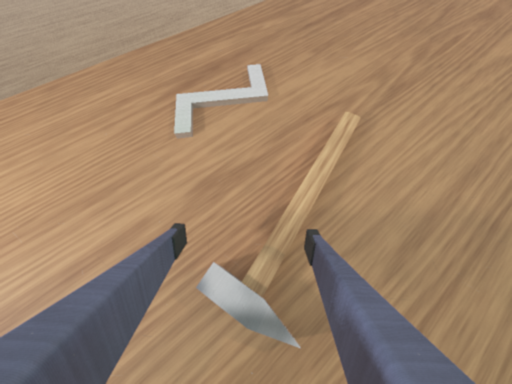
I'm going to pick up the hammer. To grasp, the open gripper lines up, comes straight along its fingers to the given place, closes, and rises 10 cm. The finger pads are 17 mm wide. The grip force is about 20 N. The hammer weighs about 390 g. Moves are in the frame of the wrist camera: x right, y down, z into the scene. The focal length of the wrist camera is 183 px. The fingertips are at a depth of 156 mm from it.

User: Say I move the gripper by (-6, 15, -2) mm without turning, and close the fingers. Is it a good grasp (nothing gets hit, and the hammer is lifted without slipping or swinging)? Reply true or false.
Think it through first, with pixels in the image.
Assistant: Open fingertips: (179, 251) and (298, 256)
Their height above the table: 37 mm
Way in: clear.
Between the pads: nothing. They close 10 mm to the side of it.
Answer: false
